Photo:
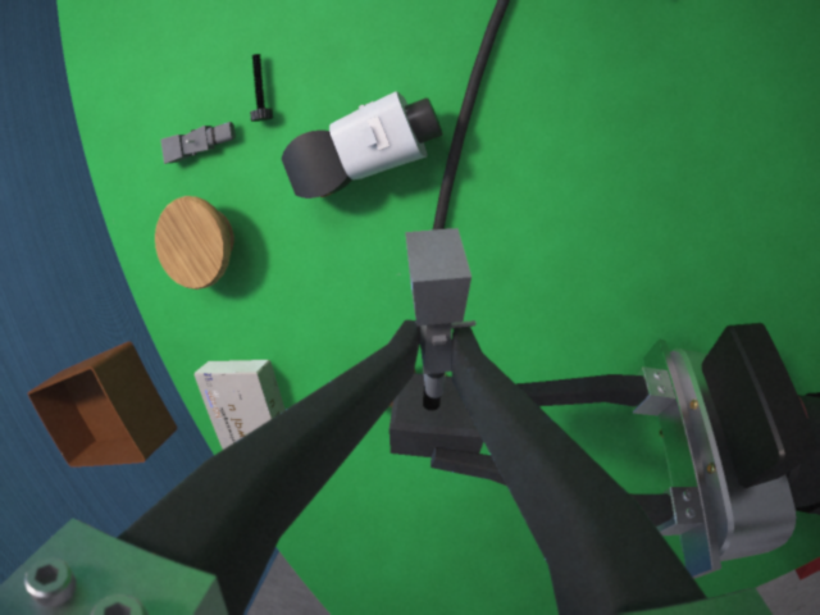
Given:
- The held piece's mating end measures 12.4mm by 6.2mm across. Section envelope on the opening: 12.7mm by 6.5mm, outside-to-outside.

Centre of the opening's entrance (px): (432, 396)
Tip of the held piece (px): (433, 382)
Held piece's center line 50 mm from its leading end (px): (436, 275)
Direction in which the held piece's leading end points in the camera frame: [0.03, 0.67, 0.74]
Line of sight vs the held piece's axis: 32°

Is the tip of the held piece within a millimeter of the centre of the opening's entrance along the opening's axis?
No
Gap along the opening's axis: 11.2 mm
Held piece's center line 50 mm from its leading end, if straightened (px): (444, 269)
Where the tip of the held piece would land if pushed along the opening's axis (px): (431, 400)

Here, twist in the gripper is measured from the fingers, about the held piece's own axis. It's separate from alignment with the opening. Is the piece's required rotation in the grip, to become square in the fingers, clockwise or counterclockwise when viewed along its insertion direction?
Clockwise

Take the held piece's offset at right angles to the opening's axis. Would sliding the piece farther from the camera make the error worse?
No

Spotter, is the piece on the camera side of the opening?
Yes

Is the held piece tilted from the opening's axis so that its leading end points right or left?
Right

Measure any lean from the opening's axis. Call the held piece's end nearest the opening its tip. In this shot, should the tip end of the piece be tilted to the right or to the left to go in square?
It should be tilted to the left.

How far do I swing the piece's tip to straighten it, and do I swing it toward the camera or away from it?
3°, toward the camera

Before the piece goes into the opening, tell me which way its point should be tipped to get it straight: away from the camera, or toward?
Toward

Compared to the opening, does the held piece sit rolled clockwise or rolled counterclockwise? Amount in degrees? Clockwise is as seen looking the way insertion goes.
Counterclockwise, 12°
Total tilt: 4°
